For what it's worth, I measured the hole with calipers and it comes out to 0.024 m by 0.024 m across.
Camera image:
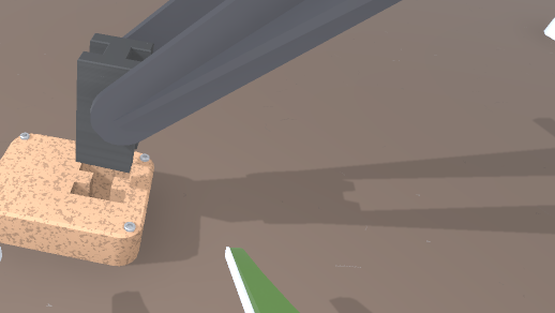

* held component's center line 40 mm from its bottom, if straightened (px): (115, 66)
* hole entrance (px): (102, 180)
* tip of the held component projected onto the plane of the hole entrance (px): (106, 178)

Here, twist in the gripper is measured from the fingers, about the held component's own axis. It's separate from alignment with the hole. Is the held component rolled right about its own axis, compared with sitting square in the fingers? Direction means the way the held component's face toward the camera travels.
no
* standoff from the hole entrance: 16.3 mm

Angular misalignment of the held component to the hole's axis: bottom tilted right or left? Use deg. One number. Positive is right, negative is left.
0

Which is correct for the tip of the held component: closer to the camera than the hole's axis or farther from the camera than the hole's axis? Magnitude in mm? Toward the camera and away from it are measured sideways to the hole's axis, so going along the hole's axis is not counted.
farther, 1.3 mm
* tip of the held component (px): (108, 151)

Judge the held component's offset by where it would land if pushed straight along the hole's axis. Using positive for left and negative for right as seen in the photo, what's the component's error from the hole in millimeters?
-2.0 mm

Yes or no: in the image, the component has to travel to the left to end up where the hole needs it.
Yes

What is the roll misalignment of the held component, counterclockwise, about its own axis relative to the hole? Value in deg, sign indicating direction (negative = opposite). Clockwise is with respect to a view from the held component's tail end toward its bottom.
-2

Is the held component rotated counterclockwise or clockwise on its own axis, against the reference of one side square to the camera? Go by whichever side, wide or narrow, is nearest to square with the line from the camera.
clockwise
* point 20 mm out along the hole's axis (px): (104, 146)
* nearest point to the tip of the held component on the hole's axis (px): (104, 152)
